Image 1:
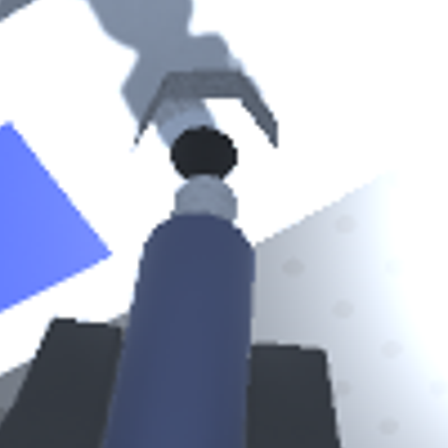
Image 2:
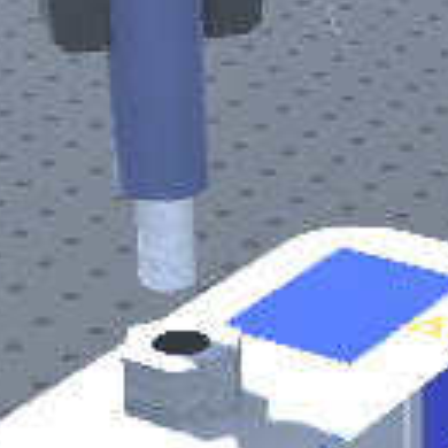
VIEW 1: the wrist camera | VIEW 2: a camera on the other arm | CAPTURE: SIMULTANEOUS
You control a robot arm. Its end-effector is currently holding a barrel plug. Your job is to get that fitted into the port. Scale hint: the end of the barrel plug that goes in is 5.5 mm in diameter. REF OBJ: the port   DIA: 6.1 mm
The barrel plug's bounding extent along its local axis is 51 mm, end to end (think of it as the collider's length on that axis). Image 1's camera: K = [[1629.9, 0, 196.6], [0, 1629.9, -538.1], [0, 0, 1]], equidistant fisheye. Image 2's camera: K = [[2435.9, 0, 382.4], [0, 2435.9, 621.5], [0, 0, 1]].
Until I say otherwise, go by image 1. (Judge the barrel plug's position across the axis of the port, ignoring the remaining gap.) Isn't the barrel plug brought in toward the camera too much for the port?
No
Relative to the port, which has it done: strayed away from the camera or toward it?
away
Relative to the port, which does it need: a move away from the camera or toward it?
toward
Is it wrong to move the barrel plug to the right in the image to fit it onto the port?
Yes
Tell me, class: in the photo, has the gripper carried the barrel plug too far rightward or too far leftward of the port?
It has carried it too far rightward.
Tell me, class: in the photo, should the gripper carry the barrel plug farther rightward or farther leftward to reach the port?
It should carry it farther leftward.
